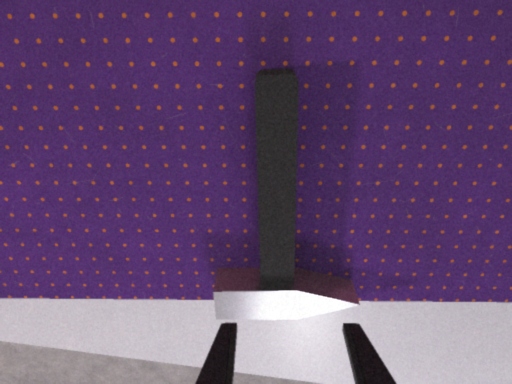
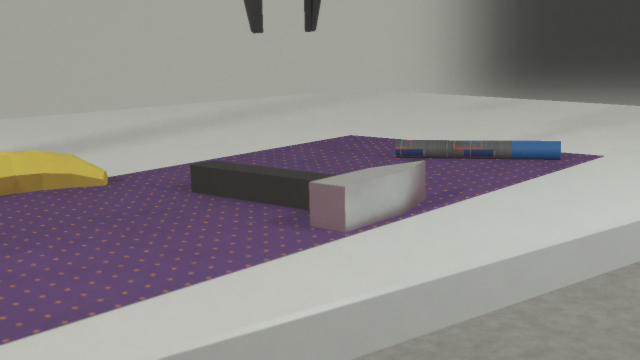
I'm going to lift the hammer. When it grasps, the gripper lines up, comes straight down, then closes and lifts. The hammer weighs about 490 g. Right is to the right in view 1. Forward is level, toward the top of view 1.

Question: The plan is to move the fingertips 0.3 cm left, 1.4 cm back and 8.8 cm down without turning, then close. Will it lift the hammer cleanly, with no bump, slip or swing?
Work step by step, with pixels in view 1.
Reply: Open fingertips: [241, 237] and [309, 236]
Their height above the table: 2.5 cm
Way in: clear.
Between the pads: nothing. They close 0.5 cm short of it.
Answer: No
